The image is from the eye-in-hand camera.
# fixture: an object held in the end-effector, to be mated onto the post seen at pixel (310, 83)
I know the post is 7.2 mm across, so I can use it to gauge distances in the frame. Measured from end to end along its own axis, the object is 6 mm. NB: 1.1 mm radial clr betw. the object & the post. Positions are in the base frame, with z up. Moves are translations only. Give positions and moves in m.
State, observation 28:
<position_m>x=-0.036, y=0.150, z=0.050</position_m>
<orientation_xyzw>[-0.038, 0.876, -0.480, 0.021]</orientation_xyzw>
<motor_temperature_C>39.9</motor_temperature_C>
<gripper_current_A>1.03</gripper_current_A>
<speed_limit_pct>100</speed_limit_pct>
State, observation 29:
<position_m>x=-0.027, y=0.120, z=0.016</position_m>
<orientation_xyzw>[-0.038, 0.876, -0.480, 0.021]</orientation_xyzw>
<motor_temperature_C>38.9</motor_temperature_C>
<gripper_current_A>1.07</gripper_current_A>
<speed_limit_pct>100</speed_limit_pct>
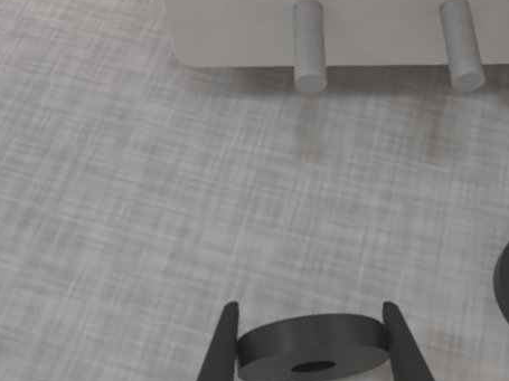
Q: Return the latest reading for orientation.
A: [-0.038, 0.876, -0.480, 0.021]
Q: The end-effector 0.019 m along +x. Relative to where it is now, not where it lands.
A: x=0.019, y=0.000, z=0.000
